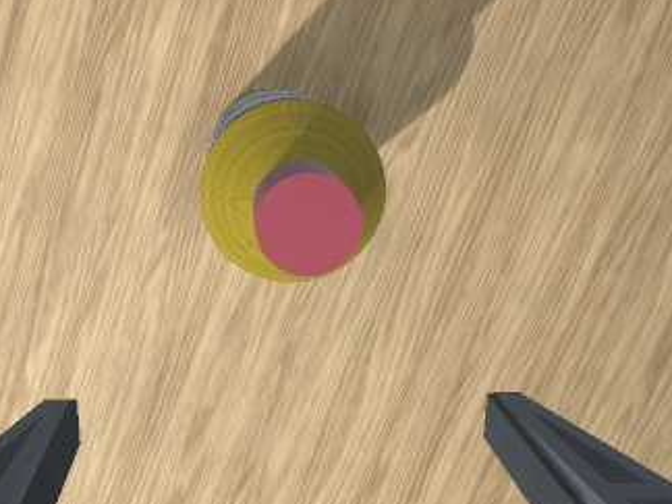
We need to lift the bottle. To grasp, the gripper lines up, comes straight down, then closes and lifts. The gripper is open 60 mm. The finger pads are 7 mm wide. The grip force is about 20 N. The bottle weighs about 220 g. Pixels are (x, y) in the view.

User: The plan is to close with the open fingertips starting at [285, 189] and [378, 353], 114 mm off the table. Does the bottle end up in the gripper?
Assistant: No.
